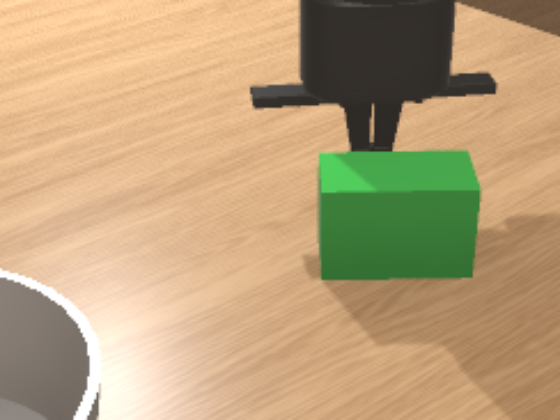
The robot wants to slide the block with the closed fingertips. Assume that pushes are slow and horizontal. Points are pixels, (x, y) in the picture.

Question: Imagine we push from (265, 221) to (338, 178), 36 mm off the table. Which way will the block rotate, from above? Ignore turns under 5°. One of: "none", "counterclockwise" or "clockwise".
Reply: clockwise

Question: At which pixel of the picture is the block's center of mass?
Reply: (394, 214)
